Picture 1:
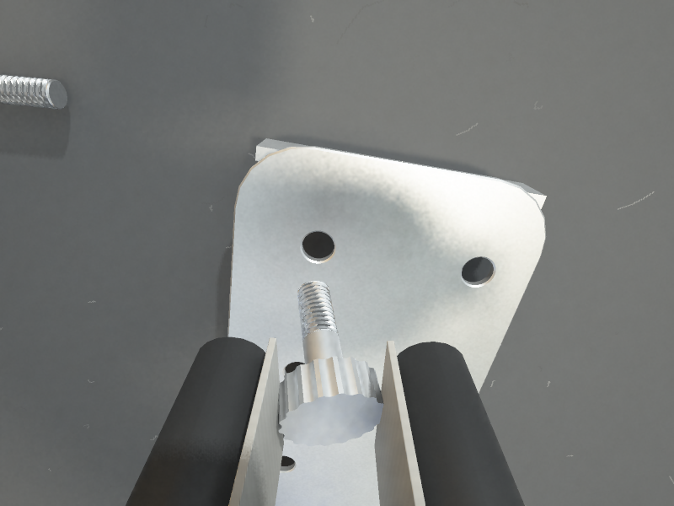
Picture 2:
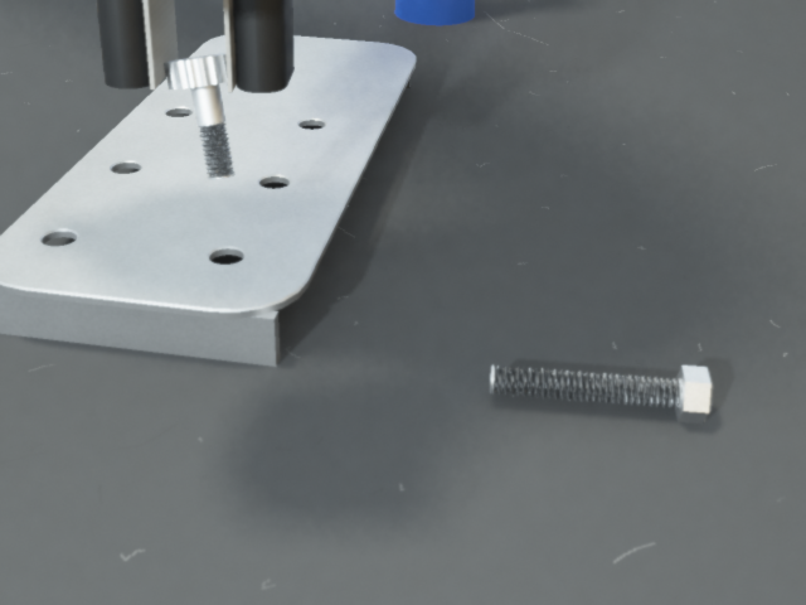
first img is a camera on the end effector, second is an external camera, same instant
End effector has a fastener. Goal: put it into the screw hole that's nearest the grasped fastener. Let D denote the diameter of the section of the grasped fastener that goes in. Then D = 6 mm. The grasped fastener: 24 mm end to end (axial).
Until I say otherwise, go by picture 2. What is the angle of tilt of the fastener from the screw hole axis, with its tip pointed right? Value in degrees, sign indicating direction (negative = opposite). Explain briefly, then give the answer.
Tip at (221, 176)
20 mm back along its center line: (203, 78)
If it were straight, that would be at (215, 83)
The difference has a component of 11.7 px left
At about 5.14 px/mm, that's 11.7 / 5.14 = 2.3 mm
Its tail end leans asin(2.3 / 20) = 7° that way, so its tip points right
Answer: 7
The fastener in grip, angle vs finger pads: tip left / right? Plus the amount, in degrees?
right, 10 degrees
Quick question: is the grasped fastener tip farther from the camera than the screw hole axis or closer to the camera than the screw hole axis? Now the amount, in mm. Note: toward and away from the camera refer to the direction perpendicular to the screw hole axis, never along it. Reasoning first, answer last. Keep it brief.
Picture 2: tip at (221, 176), screw hole at (226, 255)
Picture 1: tip at (313, 291), screw hole at (318, 247)
Let g be the gap along the axis, d the offset away from picture 2's camera, and s the offset to the right in picture 2
s ≈ 0.1 mm
In picture 2 it looks 16.0 mm out along the axis: 0.88 g + 0.48 d = 16.0
In picture 1 it looks 8.0 mm out along the axis: 0.41 g + 0.87 d + 0.28 s = 8.0
Solving: g = 17.7 mm, d = 0.8 mm
Answer: farther, 0.8 mm
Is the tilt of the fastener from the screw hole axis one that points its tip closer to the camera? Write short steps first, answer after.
If it were straight, the fastener would be seen about 65° from end-on
It's seen about 82° from end-on
Its tail end leans 82 - 65 = 17° farther from the camera, so its tip points closer to the camera
Answer: yes
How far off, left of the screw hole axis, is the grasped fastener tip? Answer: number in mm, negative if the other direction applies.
-0.1
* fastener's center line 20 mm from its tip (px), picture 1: (328, 393)
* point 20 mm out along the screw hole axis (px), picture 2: (220, 168)
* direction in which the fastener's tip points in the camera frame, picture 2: [0.14, 0.95, 0.27]
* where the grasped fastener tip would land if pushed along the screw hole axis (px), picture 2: (227, 253)
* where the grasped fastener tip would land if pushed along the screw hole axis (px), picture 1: (318, 250)
